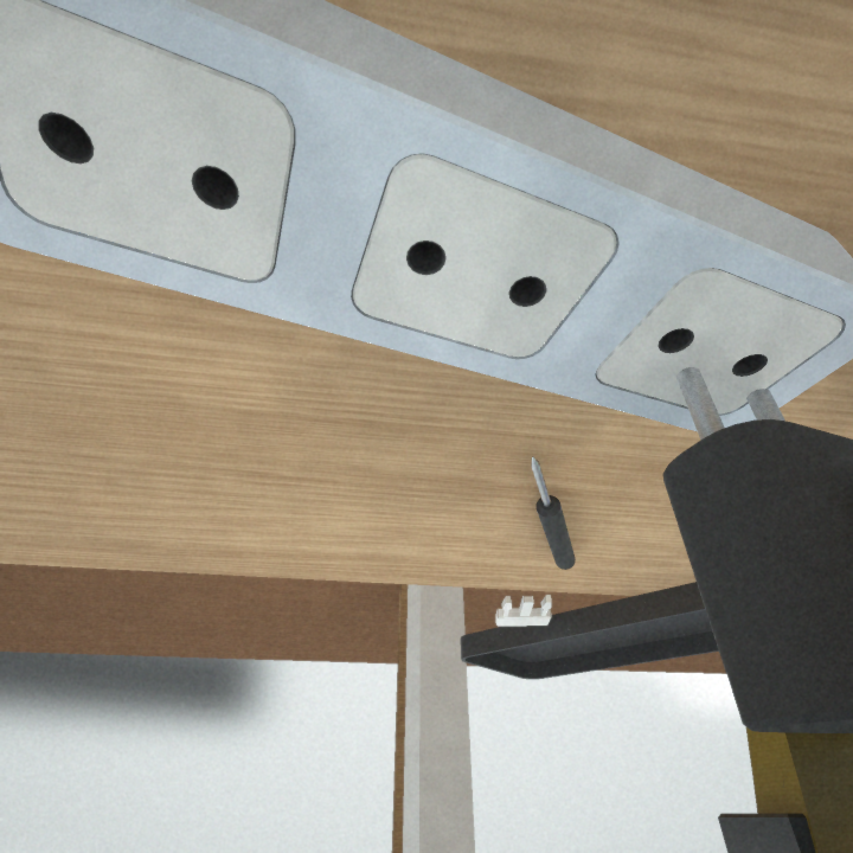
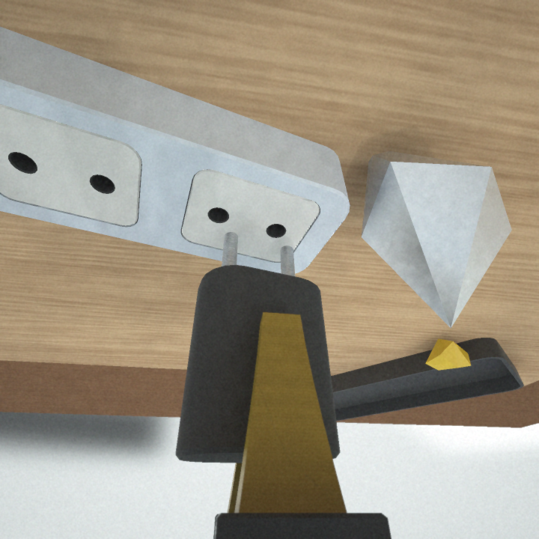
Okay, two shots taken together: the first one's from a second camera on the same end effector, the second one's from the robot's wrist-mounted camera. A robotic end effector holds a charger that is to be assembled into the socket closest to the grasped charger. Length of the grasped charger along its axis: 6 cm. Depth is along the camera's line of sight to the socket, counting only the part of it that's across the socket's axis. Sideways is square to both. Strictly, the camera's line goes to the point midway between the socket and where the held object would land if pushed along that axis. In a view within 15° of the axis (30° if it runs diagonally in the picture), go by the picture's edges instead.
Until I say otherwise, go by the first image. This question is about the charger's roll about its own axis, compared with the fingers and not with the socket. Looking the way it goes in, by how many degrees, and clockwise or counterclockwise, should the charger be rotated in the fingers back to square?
It should be rotated 13° counterclockwise back to square.
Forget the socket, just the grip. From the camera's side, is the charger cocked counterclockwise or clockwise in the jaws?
clockwise
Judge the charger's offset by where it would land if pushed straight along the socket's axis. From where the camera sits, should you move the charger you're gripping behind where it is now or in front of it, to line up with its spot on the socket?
In front
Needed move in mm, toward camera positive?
6.7 mm
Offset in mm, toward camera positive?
-6.7 mm
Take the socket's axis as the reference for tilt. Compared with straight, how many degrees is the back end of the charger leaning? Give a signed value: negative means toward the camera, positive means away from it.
+2°
